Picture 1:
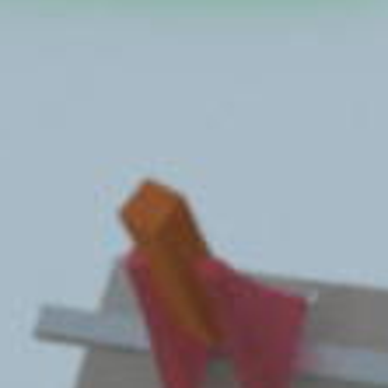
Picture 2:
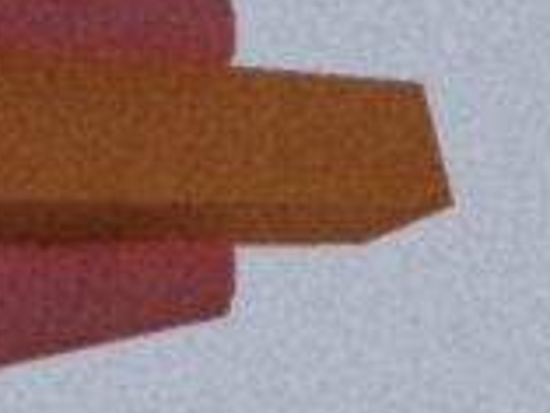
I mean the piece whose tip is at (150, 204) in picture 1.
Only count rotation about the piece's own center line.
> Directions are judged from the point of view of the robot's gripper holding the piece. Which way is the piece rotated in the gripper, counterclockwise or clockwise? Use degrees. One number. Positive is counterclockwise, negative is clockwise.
20
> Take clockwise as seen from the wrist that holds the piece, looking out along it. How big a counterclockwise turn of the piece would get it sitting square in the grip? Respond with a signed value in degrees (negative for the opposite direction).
-20
